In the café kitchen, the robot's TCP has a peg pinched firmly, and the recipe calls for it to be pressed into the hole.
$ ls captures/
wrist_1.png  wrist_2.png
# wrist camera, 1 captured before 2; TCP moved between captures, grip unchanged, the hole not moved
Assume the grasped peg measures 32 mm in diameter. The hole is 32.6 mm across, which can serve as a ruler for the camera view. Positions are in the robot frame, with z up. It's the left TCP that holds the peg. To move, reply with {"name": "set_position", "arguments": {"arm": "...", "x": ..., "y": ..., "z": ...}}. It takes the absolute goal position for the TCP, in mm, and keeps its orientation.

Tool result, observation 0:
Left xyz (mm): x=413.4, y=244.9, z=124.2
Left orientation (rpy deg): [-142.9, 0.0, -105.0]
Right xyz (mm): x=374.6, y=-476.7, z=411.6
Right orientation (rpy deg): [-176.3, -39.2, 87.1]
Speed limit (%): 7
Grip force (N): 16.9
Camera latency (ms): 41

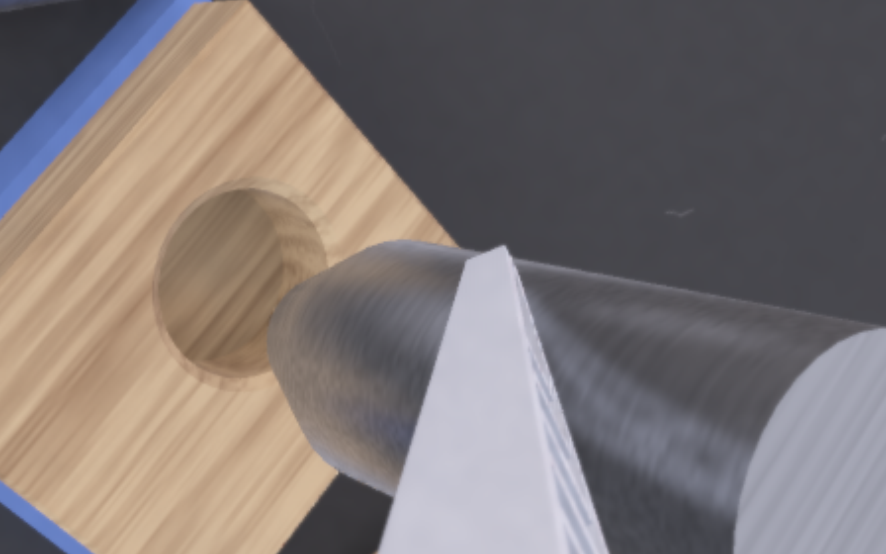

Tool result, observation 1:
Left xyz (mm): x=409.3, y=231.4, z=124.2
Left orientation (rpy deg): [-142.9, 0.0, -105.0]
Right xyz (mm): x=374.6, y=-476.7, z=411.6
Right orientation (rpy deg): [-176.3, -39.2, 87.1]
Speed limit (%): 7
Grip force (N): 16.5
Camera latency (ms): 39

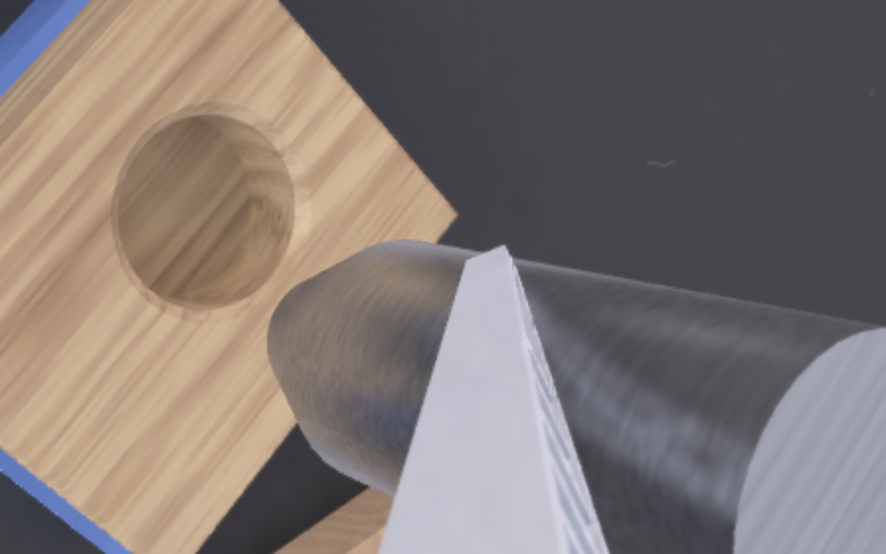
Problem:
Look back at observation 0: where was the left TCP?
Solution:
x=413.4, y=244.9, z=124.2
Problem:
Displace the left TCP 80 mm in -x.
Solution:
{"name": "set_position", "arguments": {"arm": "left", "x": 329.3, "y": 231.4, "z": 124.2}}
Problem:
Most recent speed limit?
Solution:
7%
